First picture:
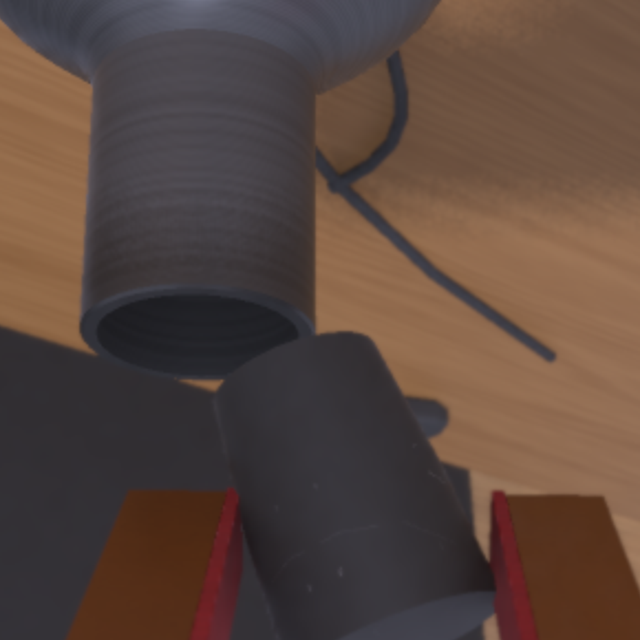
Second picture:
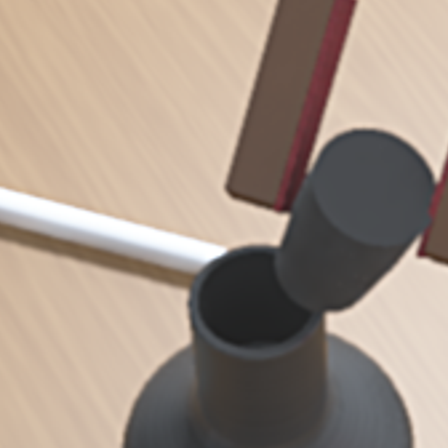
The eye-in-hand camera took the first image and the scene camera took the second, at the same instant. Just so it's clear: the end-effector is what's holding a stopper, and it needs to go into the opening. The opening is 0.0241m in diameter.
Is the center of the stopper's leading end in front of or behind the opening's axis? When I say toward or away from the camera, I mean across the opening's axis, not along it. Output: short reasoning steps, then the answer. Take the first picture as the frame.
The first picture: leading end at x=295, y=376, opening at x=198, y=337
The second picture: leading end at x=322, y=268, opening at x=256, y=299
Let g be the gap along the axis, d the offset away from the first picture's camera, and s the offset to the right in the first picture
s ≈ 11.3 mm
In the first picture it looks 4.1 mm out along the axis: 0.92 g + 0.4 d - 0.01 s = 4.1
In the second picture it looks 4.9 mm out along the axis: 0.58 g - 0.69 d - 0.43 s = 4.9
Solving: g = 7.9 mm, d = -7.5 mm
=> in front
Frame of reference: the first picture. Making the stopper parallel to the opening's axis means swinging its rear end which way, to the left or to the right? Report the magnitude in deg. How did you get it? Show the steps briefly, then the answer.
Leading end at x=295, y=376
30 mm back along its center line: x=389, y=617
If it were straight, that would be at x=294, y=635
The difference has a component of 94.3 px to the right
At about 9.3 px/mm, that's 94.3 / 9.3 = 10.1 mm
Its rear end leans asin(10.1 / 30) = 20° that way, so its leading end points to the left
=> 20° left
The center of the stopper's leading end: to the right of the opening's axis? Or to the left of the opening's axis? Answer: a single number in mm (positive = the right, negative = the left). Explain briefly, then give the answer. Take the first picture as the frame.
Leading end at x=295, y=376, opening at x=198, y=337
Gap along the axis ≈ 7.9 mm
Pushed straight in, it lands at x=295, y=313
Its miss has a component of 96.5 px to the right
Scale that way ≈ 8.55 px/mm
Offset = 96.5 / 8.55 = 11.3 mm
=> 11.3
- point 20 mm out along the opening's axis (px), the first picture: x=194, y=497
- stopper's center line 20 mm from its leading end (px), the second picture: x=354, y=219
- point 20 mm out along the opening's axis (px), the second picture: x=251, y=238
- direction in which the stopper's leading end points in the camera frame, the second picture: [-0.22, 0.29, 0.93]
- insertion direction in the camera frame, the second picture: [0.09, 0.43, 0.90]
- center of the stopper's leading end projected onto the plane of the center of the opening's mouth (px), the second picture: x=323, y=292
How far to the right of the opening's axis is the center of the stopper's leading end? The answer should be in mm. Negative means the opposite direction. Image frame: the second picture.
13.5
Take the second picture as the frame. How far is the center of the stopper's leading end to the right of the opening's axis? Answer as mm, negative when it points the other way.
13.5
